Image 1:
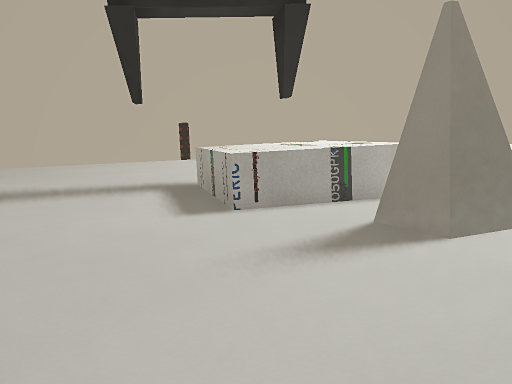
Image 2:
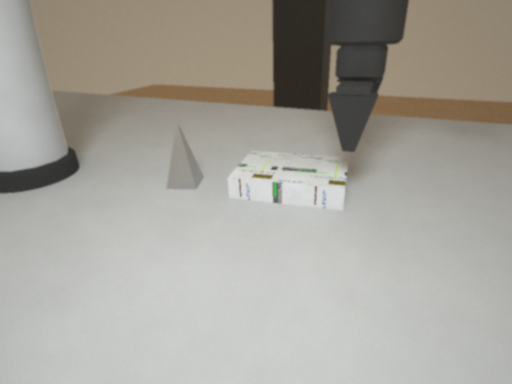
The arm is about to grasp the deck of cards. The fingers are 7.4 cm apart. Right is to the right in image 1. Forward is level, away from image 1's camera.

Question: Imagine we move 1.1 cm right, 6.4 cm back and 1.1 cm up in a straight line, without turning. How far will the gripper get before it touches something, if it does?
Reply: All the way
